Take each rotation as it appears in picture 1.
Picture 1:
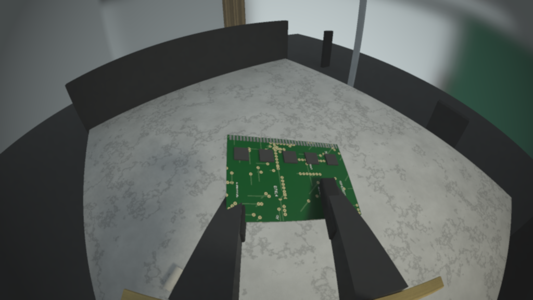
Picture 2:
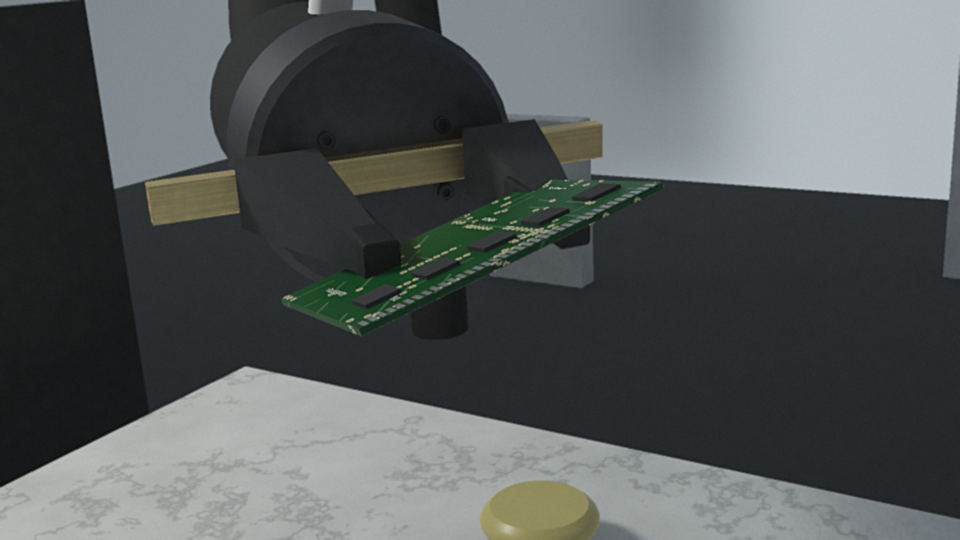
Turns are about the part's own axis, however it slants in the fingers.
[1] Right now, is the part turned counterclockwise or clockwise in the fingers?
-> Clockwise
